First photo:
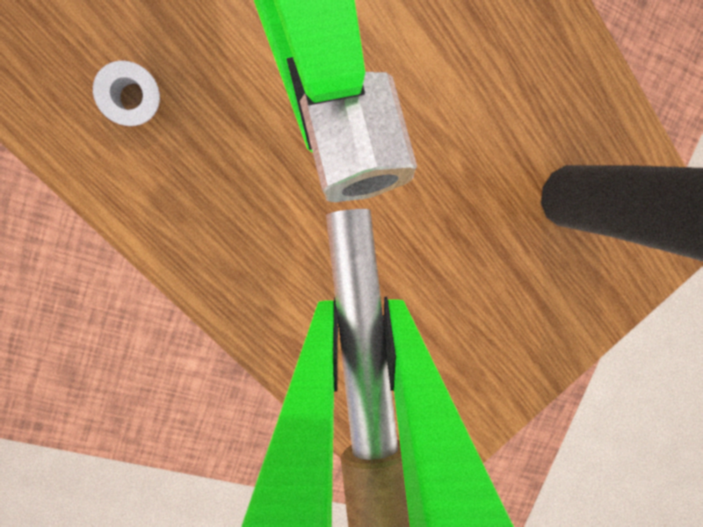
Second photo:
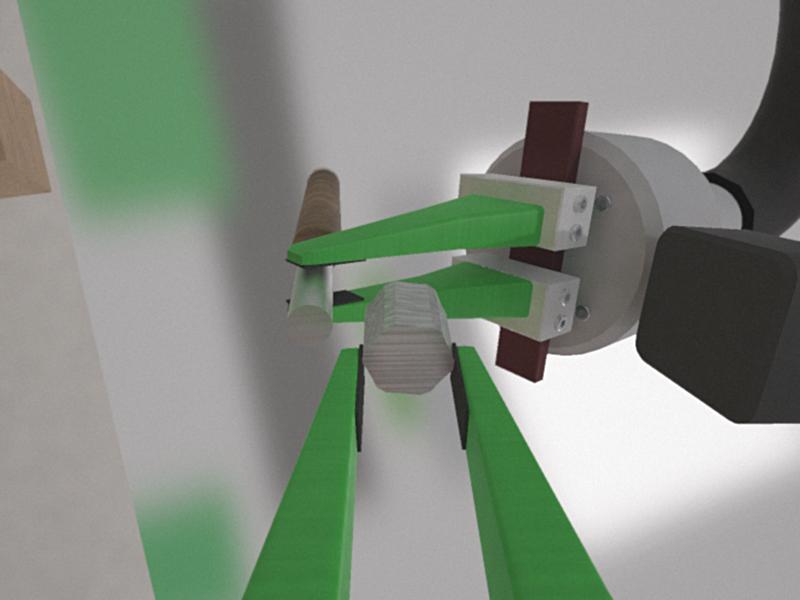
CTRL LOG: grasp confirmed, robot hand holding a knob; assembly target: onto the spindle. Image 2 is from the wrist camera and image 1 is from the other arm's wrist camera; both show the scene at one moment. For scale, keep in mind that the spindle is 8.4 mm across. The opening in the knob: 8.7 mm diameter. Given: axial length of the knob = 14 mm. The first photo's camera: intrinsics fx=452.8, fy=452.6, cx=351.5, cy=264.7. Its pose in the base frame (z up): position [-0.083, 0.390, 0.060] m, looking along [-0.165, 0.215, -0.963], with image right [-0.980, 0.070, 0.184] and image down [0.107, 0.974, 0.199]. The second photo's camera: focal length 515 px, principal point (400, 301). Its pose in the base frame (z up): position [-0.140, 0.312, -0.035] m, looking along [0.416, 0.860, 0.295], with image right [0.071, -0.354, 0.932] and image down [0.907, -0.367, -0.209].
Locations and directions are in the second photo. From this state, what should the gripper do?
Tilt the knob's rear end 5.4 degrees to the right and 6.9 degrees toward the viewer, pivoting on its leading end. Move the knob 0.018 m to the left and 0.001 m away from the viewer. Then guide it straight on.
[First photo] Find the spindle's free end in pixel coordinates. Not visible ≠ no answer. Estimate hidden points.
(348, 213)
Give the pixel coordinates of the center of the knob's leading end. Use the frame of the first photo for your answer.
(370, 185)
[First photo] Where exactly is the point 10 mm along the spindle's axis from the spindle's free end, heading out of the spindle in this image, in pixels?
(342, 160)
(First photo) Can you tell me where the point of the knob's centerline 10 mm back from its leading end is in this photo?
(353, 122)
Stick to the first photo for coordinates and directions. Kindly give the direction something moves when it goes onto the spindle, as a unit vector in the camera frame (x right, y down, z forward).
[0.11, 0.99, -0.03]
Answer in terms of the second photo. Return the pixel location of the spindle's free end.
(309, 325)
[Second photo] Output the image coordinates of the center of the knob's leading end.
(405, 314)
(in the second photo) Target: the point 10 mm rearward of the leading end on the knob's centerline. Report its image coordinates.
(407, 346)
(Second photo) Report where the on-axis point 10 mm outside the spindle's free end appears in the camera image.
(306, 352)
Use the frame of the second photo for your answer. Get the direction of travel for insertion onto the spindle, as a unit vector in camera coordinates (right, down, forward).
[-0.12, -0.41, 0.91]
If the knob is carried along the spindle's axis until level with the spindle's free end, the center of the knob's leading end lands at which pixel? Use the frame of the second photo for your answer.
(404, 311)
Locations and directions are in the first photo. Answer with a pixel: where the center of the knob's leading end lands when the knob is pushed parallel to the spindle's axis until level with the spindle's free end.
(371, 193)
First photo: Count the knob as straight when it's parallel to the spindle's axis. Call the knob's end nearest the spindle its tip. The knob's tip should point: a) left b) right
a
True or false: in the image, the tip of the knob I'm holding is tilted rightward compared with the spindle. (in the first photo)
True
